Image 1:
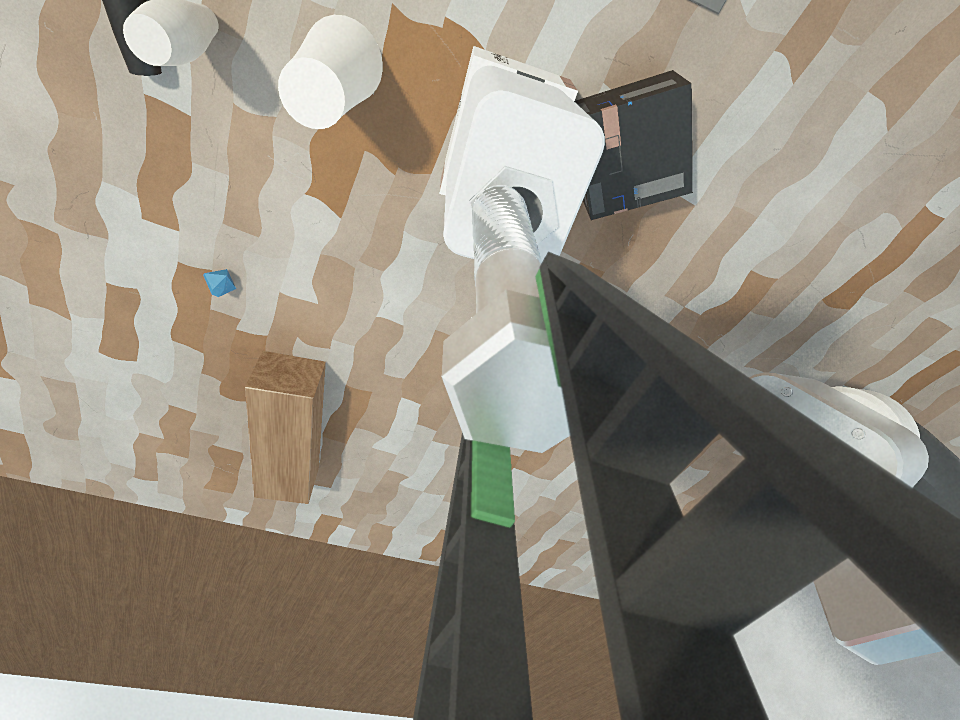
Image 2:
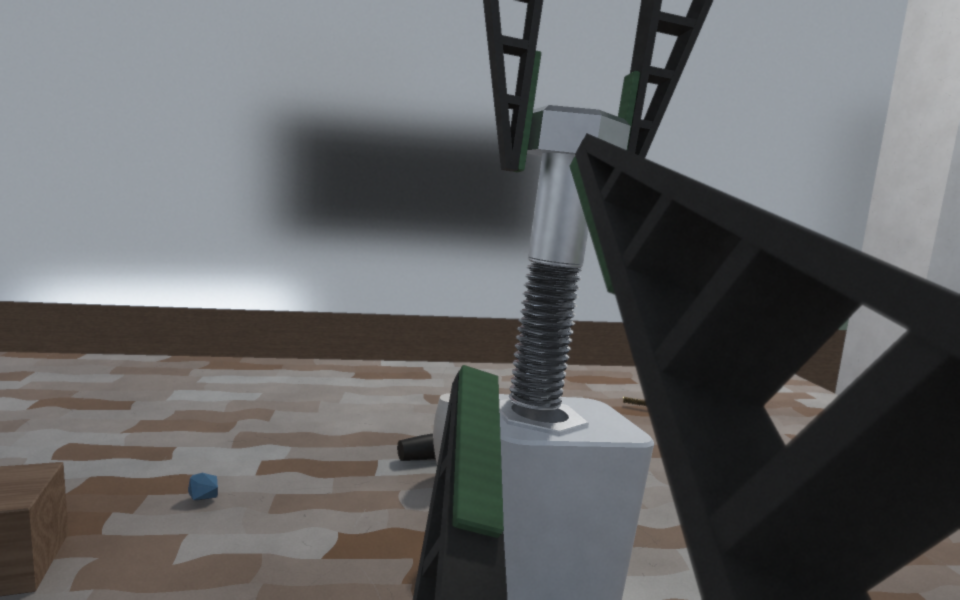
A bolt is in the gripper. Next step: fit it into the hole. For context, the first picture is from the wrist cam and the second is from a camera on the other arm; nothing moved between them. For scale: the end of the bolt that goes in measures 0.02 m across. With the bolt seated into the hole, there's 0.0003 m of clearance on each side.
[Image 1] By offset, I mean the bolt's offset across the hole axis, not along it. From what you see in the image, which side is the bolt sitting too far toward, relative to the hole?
The left
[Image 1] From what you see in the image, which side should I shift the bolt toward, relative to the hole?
The right
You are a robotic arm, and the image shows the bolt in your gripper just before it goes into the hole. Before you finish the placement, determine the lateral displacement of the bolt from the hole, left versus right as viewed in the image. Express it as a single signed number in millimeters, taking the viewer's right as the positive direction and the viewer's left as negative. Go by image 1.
-5.3 mm
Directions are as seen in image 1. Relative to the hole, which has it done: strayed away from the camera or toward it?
toward
